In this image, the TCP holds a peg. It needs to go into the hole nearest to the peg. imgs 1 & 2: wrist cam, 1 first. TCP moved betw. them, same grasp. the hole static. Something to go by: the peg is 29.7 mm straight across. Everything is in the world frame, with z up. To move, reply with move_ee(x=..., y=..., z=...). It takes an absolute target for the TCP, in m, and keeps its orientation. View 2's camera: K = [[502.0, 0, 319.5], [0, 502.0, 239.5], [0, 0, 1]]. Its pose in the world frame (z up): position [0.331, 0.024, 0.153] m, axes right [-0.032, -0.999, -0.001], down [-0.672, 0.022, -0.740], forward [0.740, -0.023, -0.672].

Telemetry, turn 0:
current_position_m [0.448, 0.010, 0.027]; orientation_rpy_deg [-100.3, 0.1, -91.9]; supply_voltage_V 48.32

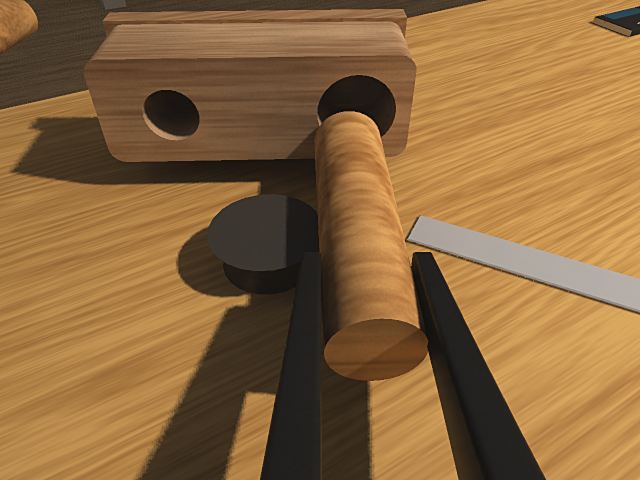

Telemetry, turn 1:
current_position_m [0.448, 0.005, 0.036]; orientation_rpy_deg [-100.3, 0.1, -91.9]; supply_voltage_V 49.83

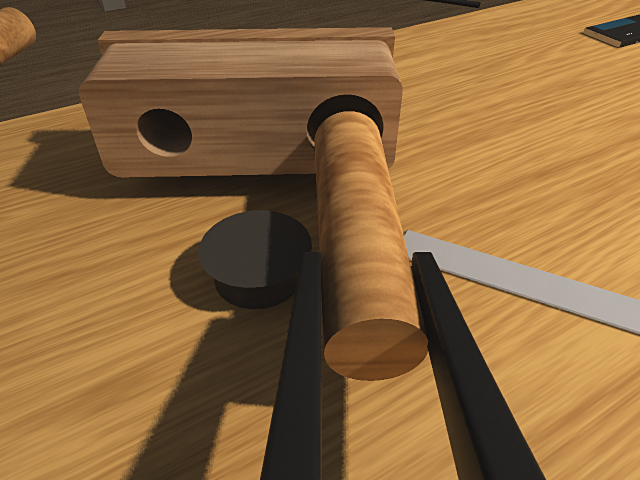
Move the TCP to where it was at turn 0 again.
move_ee(x=0.448, y=0.010, z=0.027)
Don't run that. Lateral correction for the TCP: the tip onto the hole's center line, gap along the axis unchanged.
move_ee(x=0.448, y=0.006, z=0.041)
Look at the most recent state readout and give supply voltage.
49.83 V
